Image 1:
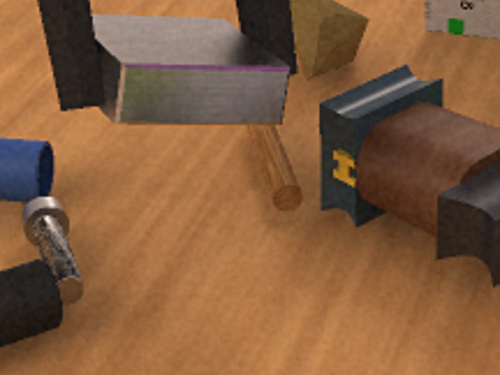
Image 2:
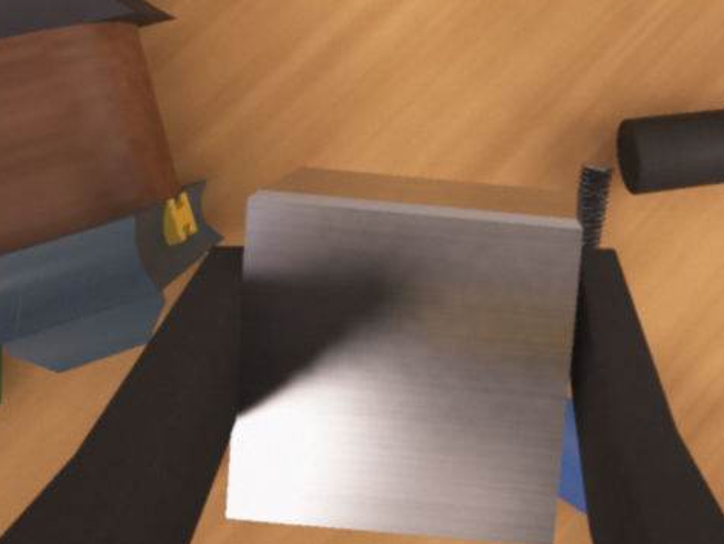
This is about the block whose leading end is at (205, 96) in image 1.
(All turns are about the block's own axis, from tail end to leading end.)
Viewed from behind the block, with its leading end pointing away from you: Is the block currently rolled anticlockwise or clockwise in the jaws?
anticlockwise
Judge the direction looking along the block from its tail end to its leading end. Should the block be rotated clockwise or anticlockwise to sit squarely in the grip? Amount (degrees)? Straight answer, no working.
9° clockwise
